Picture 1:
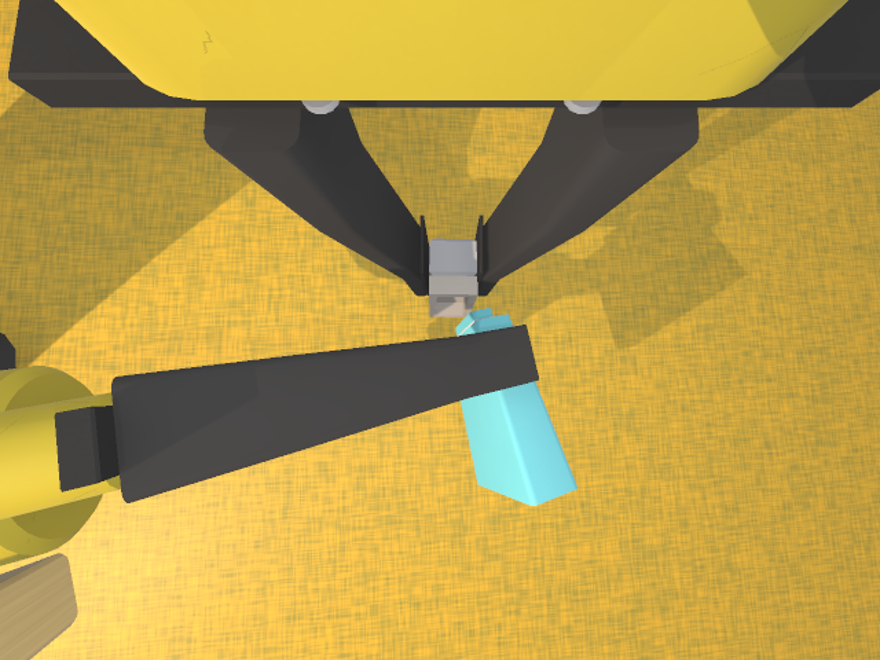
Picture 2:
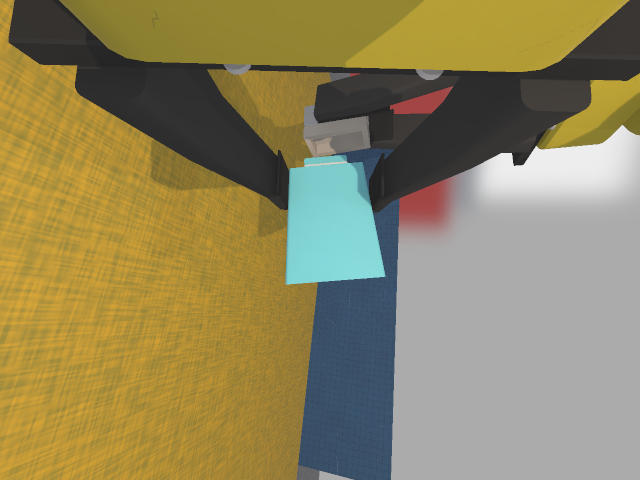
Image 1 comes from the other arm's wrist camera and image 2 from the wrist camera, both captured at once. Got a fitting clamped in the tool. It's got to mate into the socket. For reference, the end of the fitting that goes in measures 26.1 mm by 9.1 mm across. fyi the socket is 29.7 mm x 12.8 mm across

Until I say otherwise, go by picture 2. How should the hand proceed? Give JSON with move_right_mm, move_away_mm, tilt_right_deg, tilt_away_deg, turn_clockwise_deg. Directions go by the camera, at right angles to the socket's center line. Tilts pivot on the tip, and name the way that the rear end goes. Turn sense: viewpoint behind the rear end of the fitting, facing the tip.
{"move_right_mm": 7.6, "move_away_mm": -12.2, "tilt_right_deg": -4, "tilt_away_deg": -14, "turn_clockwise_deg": -13}
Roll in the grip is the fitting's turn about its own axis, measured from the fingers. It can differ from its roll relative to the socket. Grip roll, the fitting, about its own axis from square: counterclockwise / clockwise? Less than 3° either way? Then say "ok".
ok
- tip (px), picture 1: [471, 318]
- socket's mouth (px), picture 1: [451, 307]
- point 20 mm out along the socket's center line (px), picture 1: [451, 352]
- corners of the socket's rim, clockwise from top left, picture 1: [436, 296], [469, 297], [462, 315], [436, 315]
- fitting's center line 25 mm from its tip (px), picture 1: [486, 370]
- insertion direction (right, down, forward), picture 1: [-0.01, -0.98, 0.22]
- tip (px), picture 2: [325, 159]
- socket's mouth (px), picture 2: [337, 143]
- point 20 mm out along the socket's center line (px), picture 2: [338, 172]
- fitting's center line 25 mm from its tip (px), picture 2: [328, 198]
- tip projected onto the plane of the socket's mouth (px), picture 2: [325, 156]
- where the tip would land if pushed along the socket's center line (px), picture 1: [471, 313]
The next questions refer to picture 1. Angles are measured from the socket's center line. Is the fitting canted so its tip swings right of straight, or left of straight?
Left
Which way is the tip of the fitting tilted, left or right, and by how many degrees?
Left, 15 degrees
